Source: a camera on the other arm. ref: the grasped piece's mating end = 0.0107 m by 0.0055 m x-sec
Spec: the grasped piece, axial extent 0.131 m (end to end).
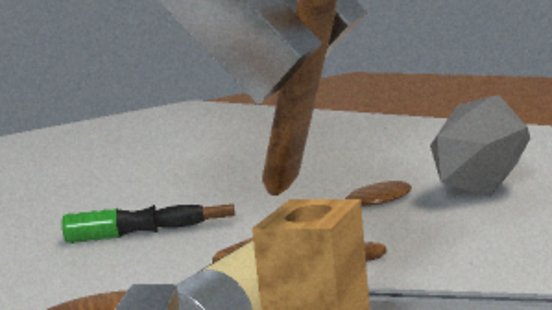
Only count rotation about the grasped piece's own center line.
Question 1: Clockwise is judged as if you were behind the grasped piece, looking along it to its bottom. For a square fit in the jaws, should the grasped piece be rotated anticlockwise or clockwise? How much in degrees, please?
6.6° anticlockwise
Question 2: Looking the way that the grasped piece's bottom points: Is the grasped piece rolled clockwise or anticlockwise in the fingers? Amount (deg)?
6.6° clockwise
